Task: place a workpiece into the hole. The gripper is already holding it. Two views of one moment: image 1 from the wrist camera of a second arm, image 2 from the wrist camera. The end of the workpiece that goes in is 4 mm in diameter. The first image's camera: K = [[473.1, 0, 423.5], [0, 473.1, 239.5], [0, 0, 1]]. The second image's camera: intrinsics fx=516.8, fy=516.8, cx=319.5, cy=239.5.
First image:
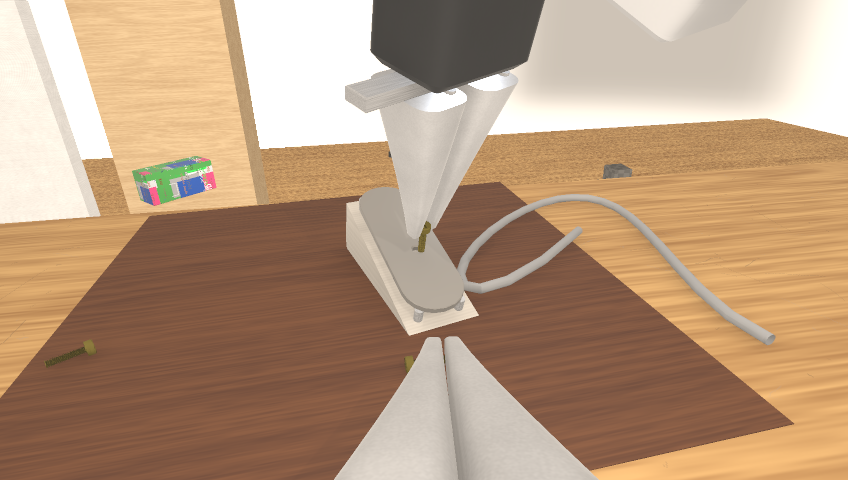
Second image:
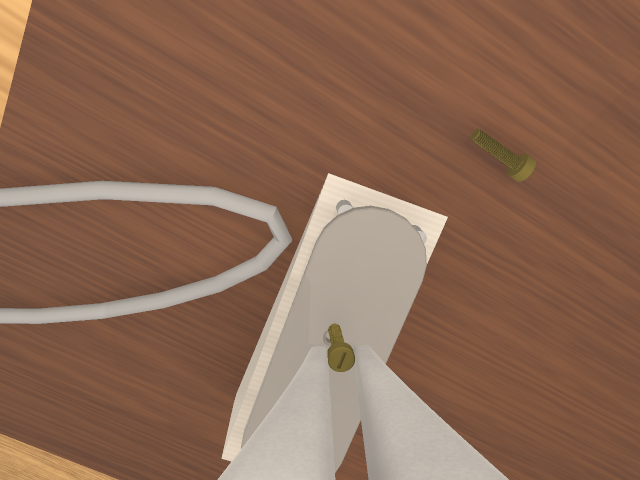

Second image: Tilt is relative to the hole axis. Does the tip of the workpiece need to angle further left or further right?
Further right

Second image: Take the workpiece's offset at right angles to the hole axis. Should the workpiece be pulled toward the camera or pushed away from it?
pushed

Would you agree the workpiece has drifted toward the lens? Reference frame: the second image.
Yes

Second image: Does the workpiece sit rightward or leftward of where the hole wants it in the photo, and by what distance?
Rightward, 0.9 mm
